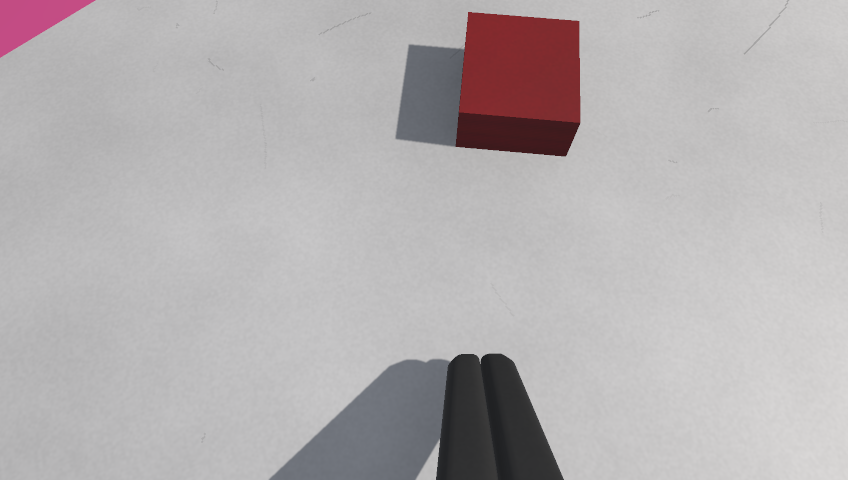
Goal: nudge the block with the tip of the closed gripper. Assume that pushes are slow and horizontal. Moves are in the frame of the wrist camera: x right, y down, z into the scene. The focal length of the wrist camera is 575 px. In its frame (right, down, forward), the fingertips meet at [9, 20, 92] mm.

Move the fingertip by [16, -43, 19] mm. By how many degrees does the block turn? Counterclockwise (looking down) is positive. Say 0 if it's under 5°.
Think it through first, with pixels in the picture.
The push goes from [479, 365] to [551, 124].
In the picture, it goes mostly up.
The center of mass is at [517, 84].
The push's line passes right of the center of mass.
Pushing up, right of the center of mass, turns it counterclockwise.
Answer: 11
